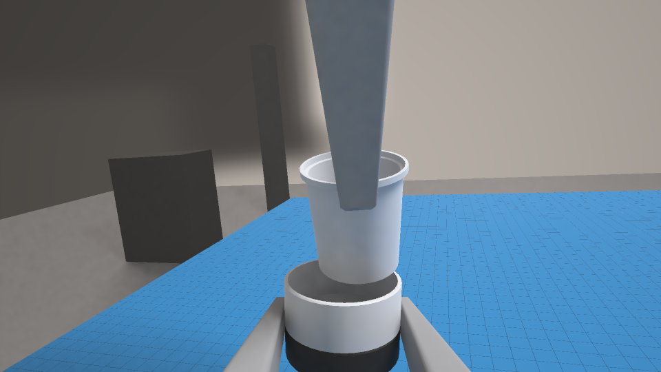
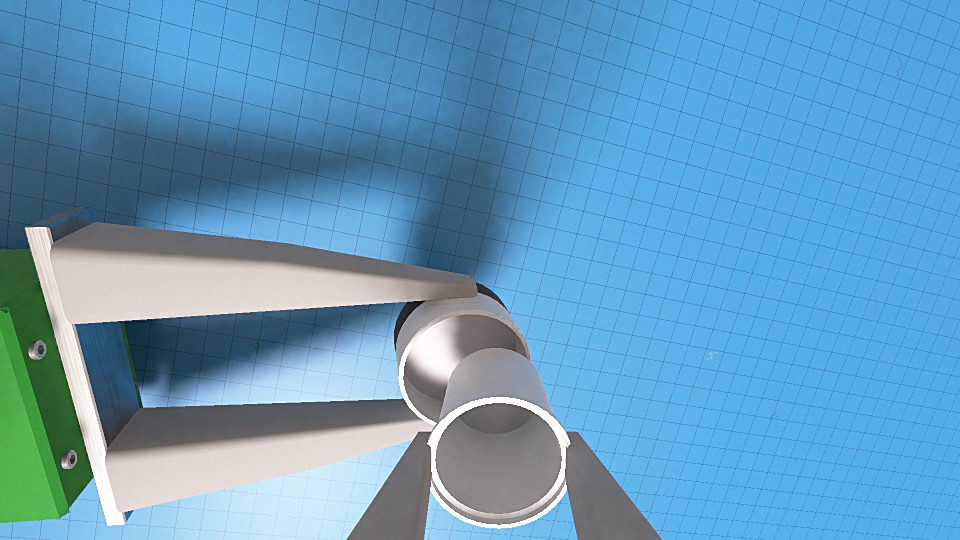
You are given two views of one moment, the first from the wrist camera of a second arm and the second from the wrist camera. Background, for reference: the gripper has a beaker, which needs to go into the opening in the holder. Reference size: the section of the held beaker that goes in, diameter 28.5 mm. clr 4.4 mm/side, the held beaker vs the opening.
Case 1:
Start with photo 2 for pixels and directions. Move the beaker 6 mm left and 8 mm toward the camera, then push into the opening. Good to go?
No. Tilt the beaker's back end 9° right and 7° away from the camera, pivoting on its leading end. Then make that move, and push it straight in.
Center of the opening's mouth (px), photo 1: (342, 277)
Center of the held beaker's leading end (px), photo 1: (358, 260)
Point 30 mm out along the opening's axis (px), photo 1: (343, 191)
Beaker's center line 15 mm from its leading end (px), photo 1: (356, 223)
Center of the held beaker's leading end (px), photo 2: (495, 392)
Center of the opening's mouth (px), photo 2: (466, 372)
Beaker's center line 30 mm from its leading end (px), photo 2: (497, 449)
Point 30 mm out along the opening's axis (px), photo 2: (487, 431)
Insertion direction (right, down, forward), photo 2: [-0.19, -0.32, 0.93]
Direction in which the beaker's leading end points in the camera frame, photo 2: [0.00, -0.27, 0.96]
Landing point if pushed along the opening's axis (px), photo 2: (492, 387)
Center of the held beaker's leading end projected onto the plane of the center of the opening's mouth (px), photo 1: (358, 268)
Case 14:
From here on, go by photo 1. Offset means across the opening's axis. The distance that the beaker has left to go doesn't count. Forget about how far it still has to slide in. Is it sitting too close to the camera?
No
